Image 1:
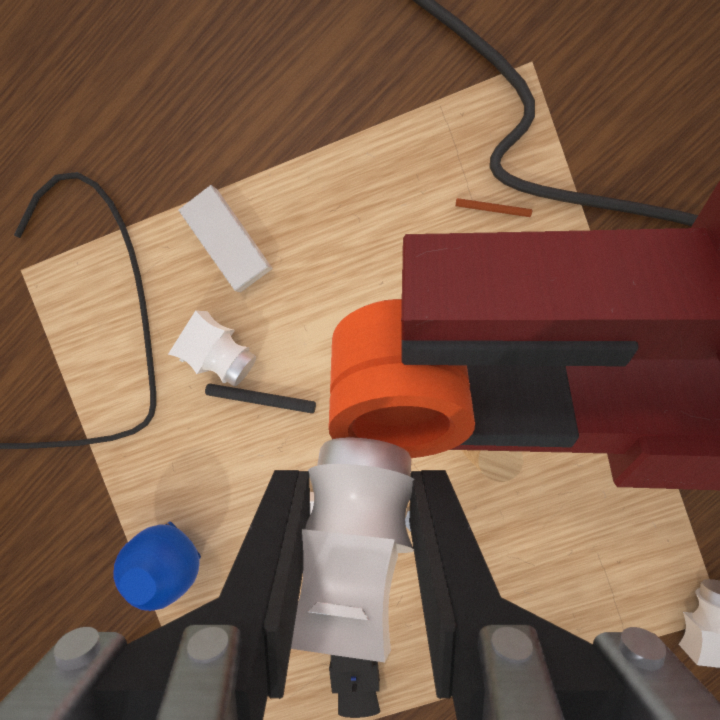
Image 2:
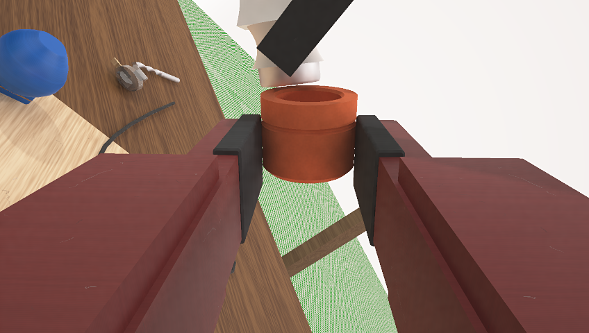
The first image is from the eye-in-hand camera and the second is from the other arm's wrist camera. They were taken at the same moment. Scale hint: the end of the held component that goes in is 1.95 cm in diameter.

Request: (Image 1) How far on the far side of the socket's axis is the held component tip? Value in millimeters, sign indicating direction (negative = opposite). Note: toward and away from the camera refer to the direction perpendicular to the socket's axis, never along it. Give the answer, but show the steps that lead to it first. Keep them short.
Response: Image 1: tip at (365, 451), socket at (401, 431)
Image 2: tip at (290, 83), socket at (308, 94)
Let g be the gap along the axis, d the offset away from image 1's camera, and s the offset to the right in image 1
s ≈ -7.4 mm
In image 1 it looks 4.0 mm out along the axis: 0.9 g + 0.43 d + 0.02 s = 4.0
In image 2 it looks -5.9 mm across the axis (right is positive): -1.0 d - 0.03 s = -5.9
Solving: g = 1.7 mm, d = 6.1 mm
Answer: +6.1

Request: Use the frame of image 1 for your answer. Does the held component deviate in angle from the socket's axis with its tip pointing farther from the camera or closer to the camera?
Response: closer

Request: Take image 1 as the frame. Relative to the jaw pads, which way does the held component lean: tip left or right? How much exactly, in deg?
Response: right, 7°

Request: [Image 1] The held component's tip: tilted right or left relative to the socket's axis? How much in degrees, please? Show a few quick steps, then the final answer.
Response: Tip at (365, 451)
30 mm back along its center line: (348, 608)
If it were straight, that would be at (367, 608)
The difference has a component of 20.0 px left
At about 5.47 px/mm, that's 20.0 / 5.47 = 3.7 mm
Its rear end leans asin(3.7 / 30) = 7° that way, so its tip points right
Answer: right, 7°

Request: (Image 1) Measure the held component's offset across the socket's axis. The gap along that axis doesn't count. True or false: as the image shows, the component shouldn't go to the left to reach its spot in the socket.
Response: True

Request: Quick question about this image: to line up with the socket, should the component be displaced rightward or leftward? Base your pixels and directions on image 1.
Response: It should be displaced rightward.

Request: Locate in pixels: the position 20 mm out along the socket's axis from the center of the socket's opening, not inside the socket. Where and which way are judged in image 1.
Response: (406, 531)

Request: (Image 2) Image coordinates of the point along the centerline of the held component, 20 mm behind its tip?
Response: (283, 18)

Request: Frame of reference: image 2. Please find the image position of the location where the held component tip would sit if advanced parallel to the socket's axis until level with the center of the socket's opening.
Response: (290, 89)

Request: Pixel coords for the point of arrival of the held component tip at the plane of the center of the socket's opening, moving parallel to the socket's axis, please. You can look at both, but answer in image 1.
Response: (365, 444)

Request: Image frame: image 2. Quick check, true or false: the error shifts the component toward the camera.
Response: False

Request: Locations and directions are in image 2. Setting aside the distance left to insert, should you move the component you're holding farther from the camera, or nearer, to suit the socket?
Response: Nearer
